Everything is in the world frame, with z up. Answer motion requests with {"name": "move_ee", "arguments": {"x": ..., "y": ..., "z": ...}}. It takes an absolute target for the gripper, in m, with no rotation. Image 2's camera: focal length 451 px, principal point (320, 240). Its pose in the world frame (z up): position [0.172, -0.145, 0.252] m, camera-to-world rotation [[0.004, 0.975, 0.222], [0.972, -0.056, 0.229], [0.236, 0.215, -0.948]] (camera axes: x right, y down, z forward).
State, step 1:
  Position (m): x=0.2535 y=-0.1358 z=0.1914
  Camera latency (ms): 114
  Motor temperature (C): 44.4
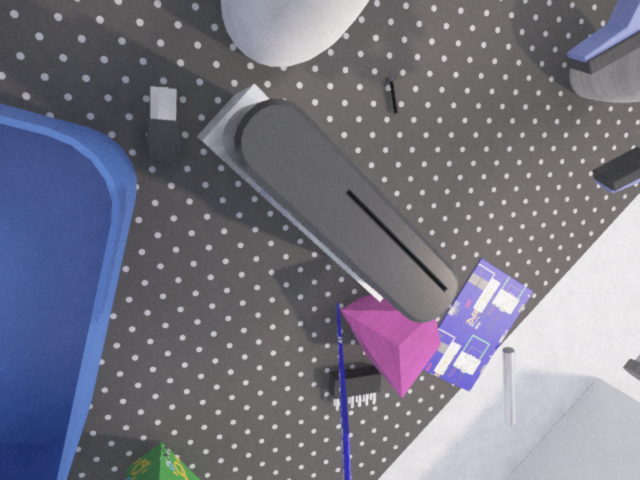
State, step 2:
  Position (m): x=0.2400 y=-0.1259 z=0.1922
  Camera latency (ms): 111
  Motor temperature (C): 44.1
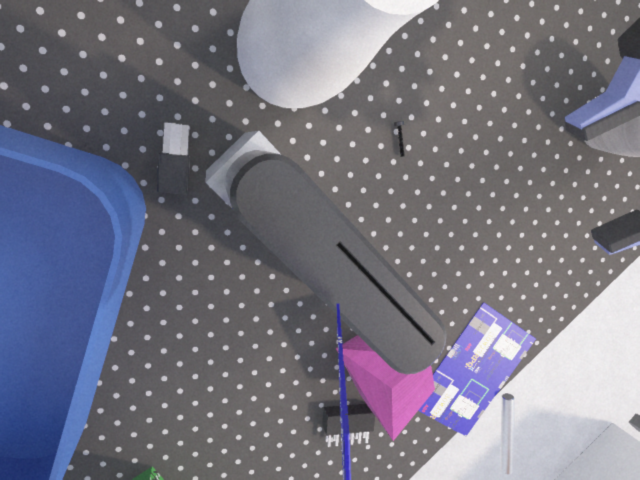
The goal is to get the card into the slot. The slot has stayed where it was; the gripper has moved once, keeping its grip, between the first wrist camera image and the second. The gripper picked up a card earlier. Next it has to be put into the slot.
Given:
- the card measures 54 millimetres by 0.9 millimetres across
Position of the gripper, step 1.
x=0.2535 y=-0.1358 z=0.1914

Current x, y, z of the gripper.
x=0.2400 y=-0.1259 z=0.1922
